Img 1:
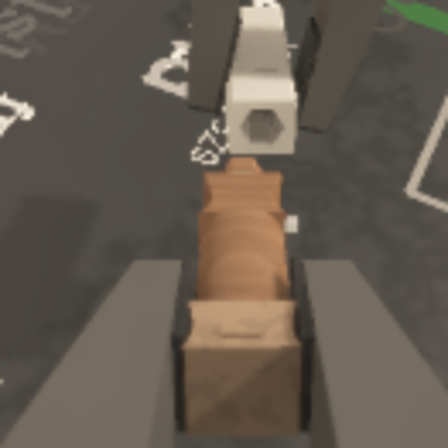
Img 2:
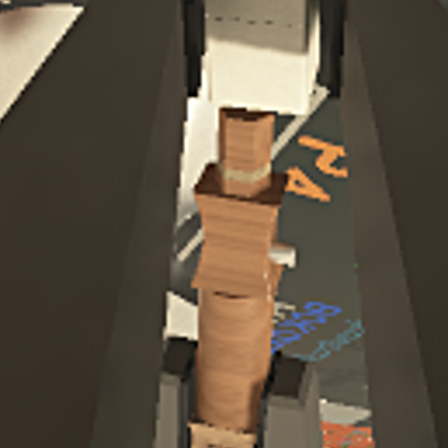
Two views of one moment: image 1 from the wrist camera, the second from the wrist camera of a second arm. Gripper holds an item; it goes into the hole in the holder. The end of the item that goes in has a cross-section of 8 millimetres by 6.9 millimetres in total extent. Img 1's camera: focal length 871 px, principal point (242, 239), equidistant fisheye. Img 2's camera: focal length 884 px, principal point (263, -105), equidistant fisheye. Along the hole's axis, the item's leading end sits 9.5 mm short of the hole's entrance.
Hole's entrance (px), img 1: (262, 127)
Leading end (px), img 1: (242, 175)
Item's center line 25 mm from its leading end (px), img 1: (242, 227)
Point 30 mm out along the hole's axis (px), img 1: (269, 220)
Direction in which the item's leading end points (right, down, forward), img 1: [0.00, -0.39, 0.92]
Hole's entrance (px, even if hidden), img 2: (265, 81)
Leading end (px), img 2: (246, 109)
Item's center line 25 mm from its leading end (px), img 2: (238, 250)
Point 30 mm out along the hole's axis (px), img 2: (268, 233)
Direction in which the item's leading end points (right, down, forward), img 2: [0.05, -0.97, -0.24]
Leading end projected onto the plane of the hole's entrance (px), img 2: (244, 57)
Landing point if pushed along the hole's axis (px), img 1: (241, 149)
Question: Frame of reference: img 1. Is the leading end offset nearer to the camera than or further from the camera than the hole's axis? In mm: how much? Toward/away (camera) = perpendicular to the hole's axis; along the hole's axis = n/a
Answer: 4.4 mm further
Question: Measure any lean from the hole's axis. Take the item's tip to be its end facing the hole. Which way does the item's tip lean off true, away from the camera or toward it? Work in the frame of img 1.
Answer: Away
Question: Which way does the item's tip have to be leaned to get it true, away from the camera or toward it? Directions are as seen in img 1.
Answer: Toward
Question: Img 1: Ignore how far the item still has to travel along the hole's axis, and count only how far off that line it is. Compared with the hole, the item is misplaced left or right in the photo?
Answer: Left
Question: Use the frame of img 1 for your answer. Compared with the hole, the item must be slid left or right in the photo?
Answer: Right
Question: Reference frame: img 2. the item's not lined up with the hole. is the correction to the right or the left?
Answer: to the right
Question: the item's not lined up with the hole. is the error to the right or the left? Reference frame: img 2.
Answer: to the left
